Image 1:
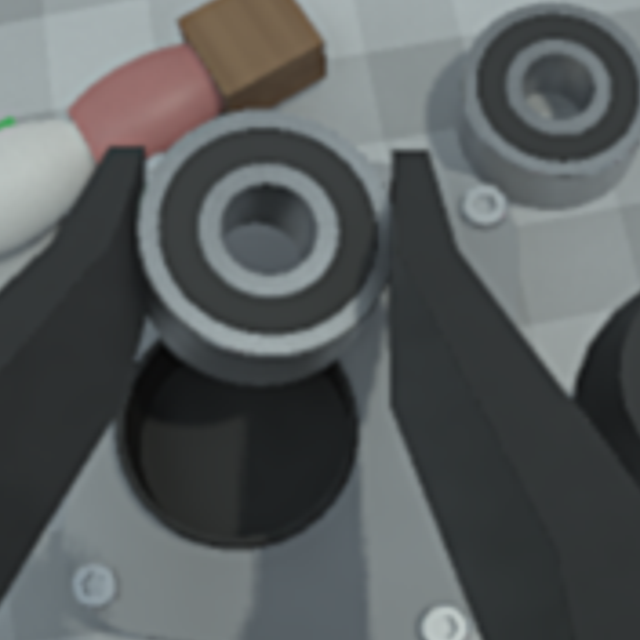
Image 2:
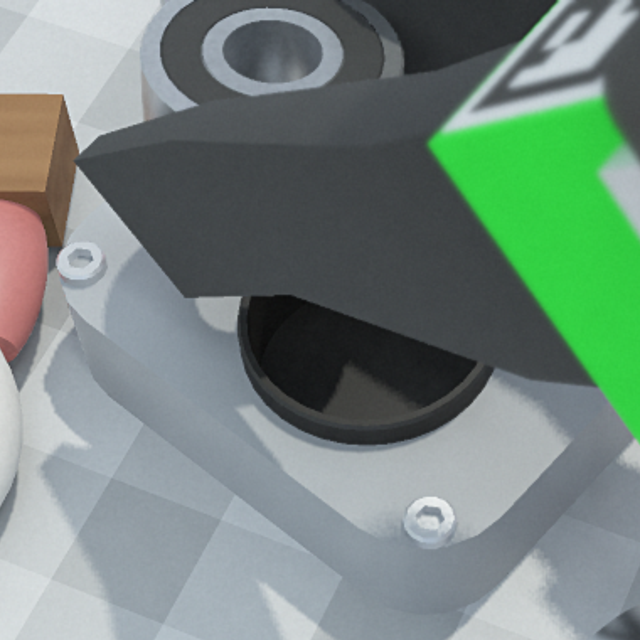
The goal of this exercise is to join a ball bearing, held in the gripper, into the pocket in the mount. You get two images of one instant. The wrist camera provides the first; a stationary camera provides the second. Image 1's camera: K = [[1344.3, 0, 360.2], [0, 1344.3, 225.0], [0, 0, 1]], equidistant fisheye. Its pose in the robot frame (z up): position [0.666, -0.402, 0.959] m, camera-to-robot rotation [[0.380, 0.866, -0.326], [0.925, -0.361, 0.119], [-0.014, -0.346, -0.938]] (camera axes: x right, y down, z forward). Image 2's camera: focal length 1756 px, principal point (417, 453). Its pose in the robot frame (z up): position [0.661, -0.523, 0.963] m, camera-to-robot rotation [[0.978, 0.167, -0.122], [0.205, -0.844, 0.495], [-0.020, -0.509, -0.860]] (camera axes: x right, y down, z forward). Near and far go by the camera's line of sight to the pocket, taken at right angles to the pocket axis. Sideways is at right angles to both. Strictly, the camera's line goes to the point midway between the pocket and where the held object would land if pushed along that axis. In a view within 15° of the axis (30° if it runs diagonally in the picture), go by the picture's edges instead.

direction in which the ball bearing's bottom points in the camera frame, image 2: [-0.08, 0.63, 0.77]
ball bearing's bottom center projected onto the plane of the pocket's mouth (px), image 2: (283, 236)
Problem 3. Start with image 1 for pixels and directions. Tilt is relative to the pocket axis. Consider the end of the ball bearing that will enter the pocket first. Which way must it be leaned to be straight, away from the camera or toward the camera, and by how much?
Toward the camera, 4°
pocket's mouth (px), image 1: (235, 425)
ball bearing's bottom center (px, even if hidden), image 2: (270, 146)
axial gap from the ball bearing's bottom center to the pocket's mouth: 16.9 mm
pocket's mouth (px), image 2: (369, 315)
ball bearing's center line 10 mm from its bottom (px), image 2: (272, 77)
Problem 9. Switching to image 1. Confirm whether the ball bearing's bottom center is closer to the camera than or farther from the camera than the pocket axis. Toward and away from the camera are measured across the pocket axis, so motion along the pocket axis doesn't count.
farther
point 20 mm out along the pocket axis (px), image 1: (217, 389)
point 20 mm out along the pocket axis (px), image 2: (361, 211)
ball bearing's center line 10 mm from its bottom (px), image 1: (265, 239)
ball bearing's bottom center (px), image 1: (257, 267)
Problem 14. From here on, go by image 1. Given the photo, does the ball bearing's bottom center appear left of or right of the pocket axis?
right
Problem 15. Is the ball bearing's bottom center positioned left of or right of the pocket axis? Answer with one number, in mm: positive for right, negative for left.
9.3
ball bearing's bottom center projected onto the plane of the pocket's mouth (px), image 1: (268, 308)
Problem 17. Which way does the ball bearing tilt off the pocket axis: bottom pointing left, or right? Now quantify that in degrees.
left, 10 degrees
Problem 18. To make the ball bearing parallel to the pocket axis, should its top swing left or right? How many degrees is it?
left, 10 degrees
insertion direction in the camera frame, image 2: [0.02, 0.51, 0.86]
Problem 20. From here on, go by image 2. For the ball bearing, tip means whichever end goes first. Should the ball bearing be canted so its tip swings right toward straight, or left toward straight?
Right
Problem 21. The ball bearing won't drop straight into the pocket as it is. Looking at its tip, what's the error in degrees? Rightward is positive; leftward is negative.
-7°
